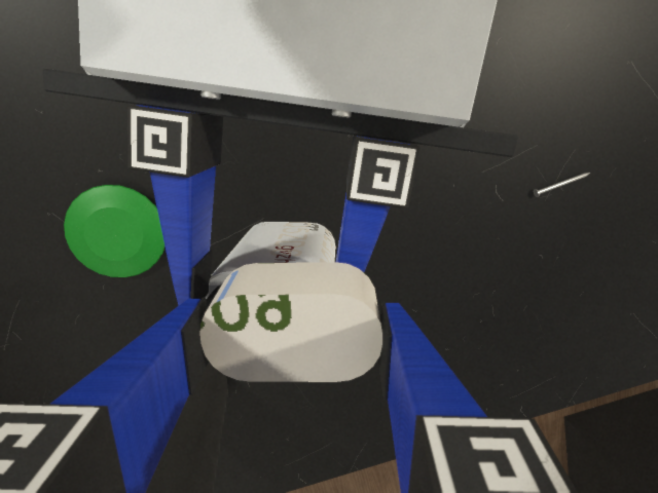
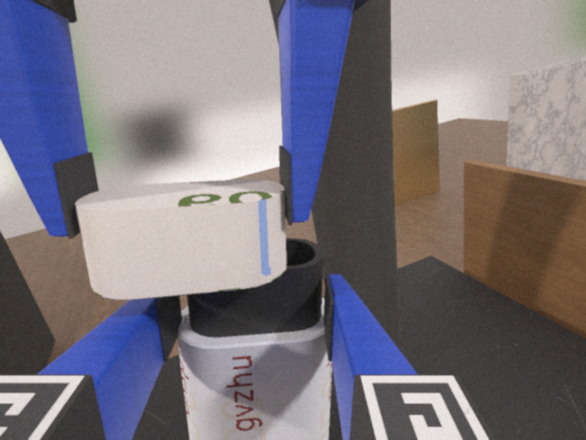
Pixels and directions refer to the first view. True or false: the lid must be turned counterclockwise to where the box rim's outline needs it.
False
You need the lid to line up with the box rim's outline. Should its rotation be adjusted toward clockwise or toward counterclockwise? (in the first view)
It should be adjusted toward clockwise.
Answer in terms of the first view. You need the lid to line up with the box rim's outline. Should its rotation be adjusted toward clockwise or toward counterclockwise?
It should be adjusted toward clockwise.
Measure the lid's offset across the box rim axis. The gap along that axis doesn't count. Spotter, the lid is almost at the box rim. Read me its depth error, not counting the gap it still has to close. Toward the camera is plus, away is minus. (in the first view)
+18.5 mm
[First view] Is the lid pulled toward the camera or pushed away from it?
pulled
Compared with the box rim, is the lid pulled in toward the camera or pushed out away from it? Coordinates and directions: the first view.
Pulled in
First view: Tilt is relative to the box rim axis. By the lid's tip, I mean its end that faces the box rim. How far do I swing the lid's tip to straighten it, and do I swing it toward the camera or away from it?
3°, away from the camera
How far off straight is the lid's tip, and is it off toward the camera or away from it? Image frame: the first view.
3°, toward the camera
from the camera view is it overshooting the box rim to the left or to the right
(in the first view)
to the right
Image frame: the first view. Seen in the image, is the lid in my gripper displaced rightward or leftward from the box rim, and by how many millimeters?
Rightward, 9.6 mm
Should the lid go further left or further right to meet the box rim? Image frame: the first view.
left
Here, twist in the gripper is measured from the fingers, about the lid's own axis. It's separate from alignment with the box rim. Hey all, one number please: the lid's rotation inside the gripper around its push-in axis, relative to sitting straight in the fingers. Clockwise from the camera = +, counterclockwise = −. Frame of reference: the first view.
-2°
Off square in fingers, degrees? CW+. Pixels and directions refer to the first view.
-2°
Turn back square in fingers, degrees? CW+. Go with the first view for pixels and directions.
+2°
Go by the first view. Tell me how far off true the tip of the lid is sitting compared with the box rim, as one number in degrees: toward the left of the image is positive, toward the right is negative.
2°
